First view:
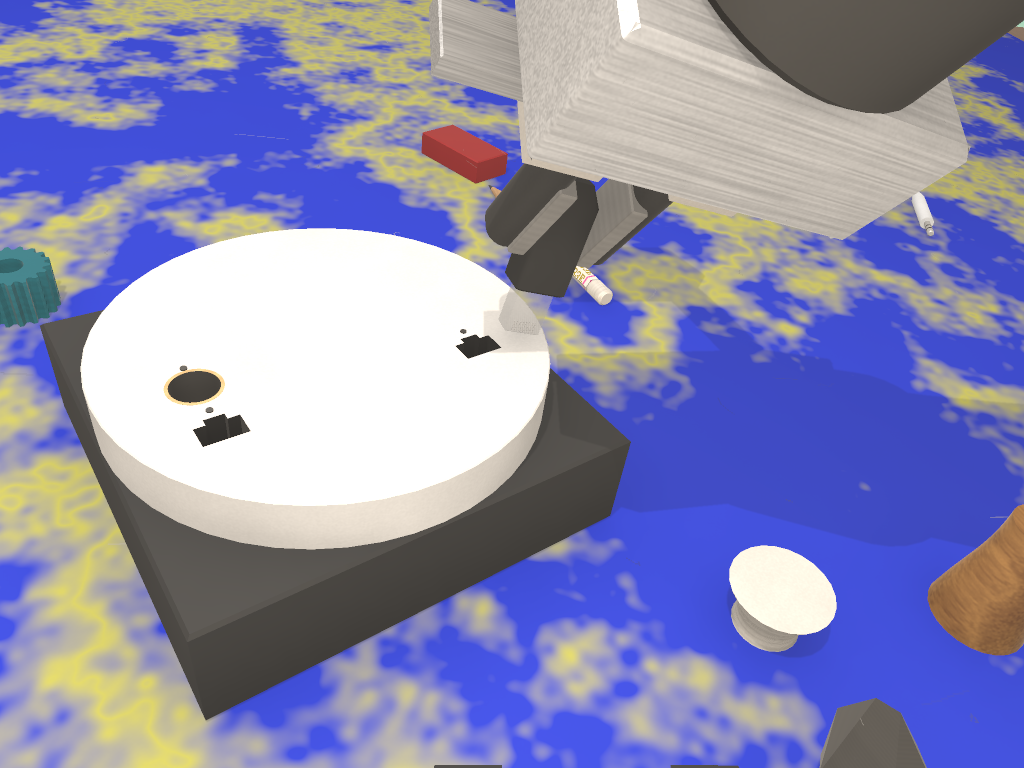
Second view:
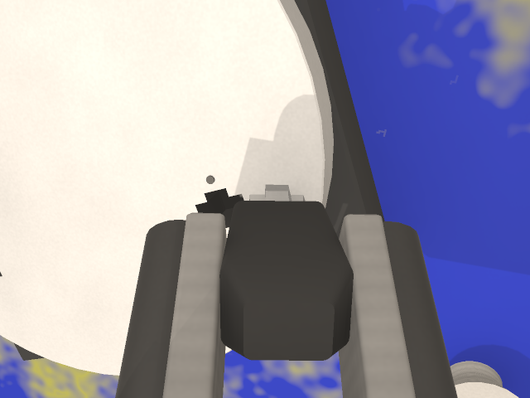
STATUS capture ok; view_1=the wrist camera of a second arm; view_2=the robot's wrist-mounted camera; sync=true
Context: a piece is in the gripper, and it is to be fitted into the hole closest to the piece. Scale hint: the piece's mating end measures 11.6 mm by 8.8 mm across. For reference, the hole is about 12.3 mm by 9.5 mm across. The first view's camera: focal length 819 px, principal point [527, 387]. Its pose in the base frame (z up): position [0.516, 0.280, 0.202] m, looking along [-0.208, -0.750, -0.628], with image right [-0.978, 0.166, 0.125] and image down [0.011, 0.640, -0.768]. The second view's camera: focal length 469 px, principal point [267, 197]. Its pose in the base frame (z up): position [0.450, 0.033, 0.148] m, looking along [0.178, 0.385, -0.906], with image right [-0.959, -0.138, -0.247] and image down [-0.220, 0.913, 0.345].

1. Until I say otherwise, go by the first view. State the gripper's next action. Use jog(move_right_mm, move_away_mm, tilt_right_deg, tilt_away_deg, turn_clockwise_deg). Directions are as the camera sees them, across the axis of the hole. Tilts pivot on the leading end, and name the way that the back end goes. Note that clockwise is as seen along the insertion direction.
jog(-11.3, -8.3, -12, -11, -18)
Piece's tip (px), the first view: [517, 327]
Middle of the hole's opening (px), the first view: [478, 346]
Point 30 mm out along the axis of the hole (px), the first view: [487, 262]
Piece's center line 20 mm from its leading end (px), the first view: [539, 270]
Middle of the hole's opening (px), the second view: [223, 213]
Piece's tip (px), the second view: [276, 208]
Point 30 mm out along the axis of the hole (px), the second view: [167, 277]
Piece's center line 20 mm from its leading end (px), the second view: [279, 241]
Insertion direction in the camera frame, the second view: [0.25, -0.34, 0.91]
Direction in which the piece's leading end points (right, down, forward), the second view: [-0.01, -0.26, 0.96]
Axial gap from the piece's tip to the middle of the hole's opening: 3.1 mm
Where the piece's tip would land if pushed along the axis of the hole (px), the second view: [279, 203]
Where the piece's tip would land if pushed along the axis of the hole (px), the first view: [516, 335]
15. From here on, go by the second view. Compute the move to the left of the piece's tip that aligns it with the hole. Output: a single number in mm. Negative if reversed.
13.5
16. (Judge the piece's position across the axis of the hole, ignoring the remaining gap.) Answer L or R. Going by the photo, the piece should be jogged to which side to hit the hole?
L
